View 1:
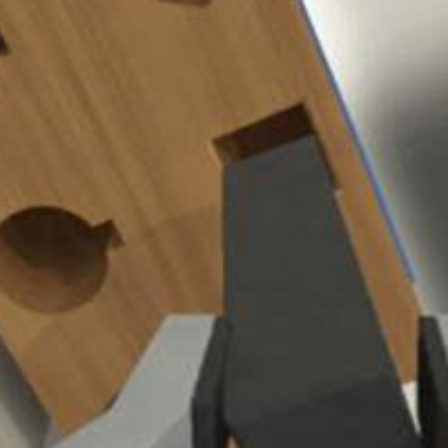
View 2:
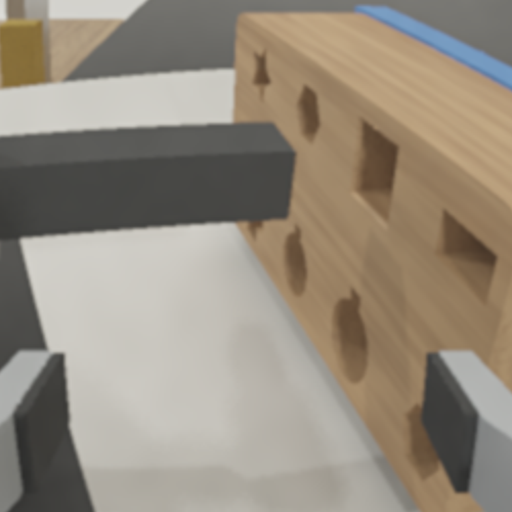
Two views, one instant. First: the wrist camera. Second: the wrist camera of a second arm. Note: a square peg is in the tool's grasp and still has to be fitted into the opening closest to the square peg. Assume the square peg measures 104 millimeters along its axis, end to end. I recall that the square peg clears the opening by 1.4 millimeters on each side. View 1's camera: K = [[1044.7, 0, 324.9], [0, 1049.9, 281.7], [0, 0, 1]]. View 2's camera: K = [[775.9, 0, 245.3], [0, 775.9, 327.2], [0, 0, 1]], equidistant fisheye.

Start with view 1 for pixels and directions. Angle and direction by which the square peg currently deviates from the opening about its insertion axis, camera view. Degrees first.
3° clockwise
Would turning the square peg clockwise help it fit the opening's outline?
No.
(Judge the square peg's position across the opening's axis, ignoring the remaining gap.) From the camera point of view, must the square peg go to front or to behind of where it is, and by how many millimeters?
To behind, 2.7 mm
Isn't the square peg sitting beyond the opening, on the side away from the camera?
No
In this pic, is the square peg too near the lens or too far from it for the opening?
Too near
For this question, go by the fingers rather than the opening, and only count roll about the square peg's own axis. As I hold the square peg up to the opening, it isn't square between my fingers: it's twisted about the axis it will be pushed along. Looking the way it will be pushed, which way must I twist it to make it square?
Clockwise
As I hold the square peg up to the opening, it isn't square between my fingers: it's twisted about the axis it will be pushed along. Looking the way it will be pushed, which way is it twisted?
Counterclockwise
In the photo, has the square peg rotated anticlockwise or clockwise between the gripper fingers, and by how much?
It has rotated 19° anticlockwise between the fingers.
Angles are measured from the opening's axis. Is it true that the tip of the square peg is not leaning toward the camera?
Yes
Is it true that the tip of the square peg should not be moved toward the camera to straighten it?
No
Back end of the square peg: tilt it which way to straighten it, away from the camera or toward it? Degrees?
Away from the camera, 3°
